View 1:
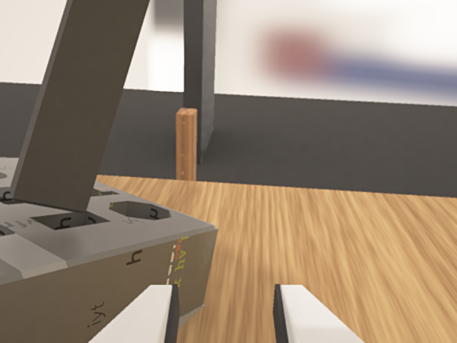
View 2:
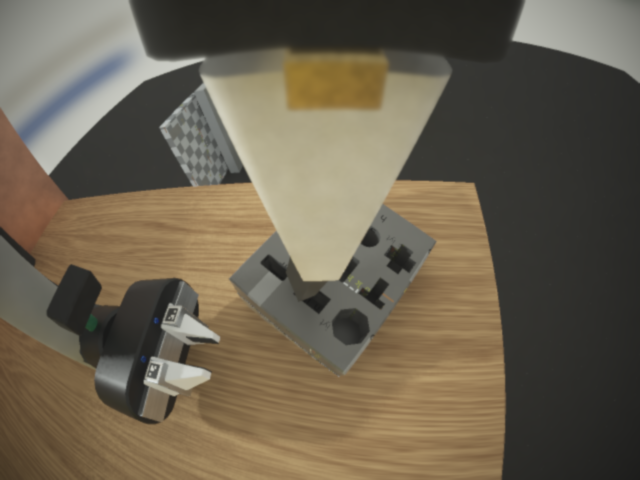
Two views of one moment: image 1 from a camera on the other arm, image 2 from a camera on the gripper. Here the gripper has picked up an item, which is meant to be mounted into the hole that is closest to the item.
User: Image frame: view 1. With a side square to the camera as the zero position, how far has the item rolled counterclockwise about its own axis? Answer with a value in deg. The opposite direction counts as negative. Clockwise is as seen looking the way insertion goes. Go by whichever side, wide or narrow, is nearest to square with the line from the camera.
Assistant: 12
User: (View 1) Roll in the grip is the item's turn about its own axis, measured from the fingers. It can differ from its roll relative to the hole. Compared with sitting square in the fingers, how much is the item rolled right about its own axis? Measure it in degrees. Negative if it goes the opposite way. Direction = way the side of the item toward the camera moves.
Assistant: 24
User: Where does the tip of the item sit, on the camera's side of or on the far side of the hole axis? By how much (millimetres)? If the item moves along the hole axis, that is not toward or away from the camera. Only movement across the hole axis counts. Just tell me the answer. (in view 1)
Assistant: 7.5 mm to the camera's side
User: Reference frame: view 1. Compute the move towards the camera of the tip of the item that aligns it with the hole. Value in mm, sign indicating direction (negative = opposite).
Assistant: -7.5
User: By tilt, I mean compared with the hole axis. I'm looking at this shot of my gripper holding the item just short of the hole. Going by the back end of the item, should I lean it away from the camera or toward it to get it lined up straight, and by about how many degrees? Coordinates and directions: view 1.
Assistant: Toward the camera, 5°
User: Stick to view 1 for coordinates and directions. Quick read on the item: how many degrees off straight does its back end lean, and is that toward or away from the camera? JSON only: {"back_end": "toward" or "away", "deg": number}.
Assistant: {"back_end": "away", "deg": 5}
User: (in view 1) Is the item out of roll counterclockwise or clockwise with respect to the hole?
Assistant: clockwise
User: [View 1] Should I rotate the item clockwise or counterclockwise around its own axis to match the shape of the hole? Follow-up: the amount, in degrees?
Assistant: 27° counterclockwise
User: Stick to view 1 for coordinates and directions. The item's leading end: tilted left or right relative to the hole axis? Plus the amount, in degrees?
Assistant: 8° left
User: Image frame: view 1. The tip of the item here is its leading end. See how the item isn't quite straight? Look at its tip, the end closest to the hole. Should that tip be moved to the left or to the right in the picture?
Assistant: Right
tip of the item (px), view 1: (46, 203)
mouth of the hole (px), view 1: (72, 219)
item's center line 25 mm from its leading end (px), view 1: (66, 139)
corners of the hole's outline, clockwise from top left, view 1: (28, 217), (86, 210), (111, 221), (54, 230)
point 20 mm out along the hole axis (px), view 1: (79, 170)
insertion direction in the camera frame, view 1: [-0.20, 0.97, 0.13]
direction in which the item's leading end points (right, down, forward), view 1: [-0.29, 0.96, 0.00]
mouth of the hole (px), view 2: (311, 296)
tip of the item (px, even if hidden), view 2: (300, 284)
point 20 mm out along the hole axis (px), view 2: (312, 289)
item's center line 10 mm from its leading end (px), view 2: (301, 281)
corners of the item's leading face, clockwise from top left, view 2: (287, 273), (301, 268), (312, 294), (299, 300)
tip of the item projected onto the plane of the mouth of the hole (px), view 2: (300, 287)
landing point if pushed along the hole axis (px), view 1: (44, 223)
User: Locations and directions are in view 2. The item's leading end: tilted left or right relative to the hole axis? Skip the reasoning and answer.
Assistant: left
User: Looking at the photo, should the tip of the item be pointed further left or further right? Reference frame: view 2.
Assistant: It should be pointed further right.
